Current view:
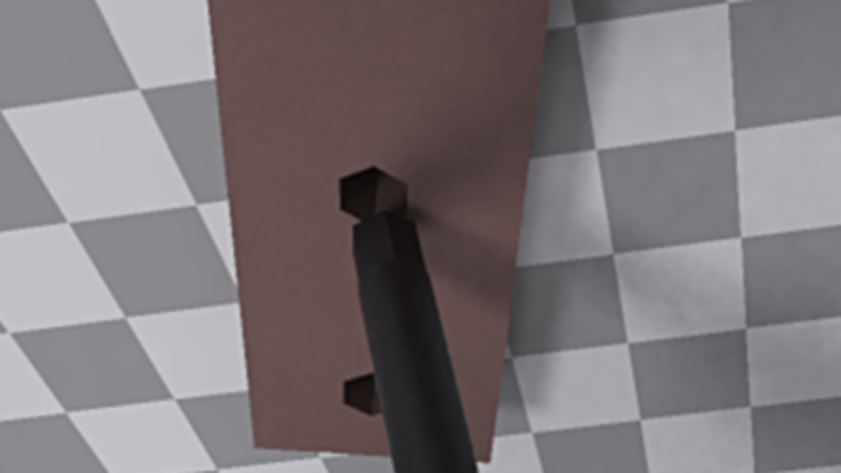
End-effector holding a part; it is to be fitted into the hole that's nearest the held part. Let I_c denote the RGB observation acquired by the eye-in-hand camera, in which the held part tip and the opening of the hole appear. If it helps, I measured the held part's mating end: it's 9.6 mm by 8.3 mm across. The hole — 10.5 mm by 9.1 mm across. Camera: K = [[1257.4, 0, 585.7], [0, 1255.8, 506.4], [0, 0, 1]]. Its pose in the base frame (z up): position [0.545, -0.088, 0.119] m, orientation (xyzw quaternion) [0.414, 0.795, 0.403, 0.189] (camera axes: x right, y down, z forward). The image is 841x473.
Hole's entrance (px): x=373, y=197
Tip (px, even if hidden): x=382, y=235
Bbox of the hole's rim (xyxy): [339, 167, 408, 226]
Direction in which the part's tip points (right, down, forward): [-0.24, -0.79, 0.56]
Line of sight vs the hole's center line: 39°
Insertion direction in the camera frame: [-0.03, -0.80, 0.60]
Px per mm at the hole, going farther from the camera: 5.9
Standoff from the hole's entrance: 4 mm
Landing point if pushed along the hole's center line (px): x=384, y=216

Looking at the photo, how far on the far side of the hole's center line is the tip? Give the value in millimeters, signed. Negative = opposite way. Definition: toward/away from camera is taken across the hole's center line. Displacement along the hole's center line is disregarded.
3

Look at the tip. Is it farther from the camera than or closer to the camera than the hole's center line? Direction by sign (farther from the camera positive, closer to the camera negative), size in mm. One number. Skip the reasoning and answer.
3

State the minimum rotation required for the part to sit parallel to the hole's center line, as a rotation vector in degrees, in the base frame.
[11, 6, 0]

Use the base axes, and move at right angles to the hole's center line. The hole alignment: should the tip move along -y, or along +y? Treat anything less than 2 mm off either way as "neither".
-y

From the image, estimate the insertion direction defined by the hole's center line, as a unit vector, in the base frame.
[0.00, 0.00, -1.00]

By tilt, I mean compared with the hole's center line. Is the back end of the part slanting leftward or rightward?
It slants rightward.

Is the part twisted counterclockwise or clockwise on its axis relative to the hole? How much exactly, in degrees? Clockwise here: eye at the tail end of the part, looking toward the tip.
0°

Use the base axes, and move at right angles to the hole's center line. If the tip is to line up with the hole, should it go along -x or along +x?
-x
